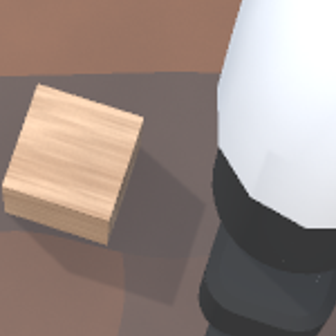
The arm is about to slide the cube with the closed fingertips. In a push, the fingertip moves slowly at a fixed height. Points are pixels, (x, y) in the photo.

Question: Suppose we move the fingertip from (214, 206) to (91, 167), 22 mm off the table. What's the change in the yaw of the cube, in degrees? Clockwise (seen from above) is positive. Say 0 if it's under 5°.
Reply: 0
